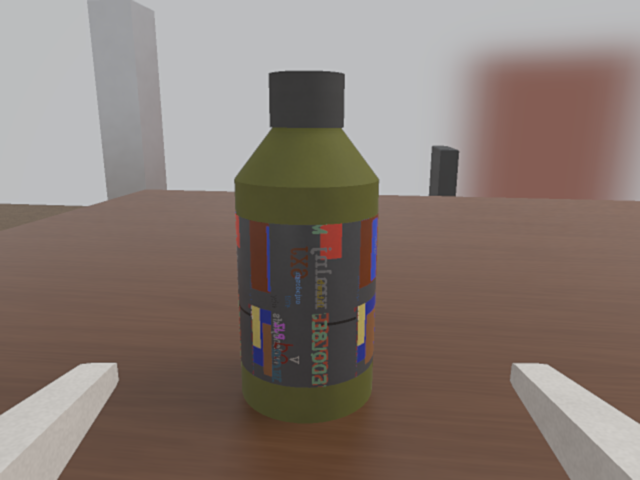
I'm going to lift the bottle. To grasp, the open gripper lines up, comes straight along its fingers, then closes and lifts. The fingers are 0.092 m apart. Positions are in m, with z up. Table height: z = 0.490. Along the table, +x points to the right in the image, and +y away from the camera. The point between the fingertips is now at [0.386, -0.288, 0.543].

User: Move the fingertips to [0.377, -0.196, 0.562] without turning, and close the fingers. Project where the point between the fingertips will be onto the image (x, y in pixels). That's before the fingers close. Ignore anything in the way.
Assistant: [295, 216]

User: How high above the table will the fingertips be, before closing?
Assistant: 0.072 m

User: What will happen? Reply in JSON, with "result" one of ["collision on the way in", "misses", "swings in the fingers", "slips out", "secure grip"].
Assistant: {"result": "secure grip"}
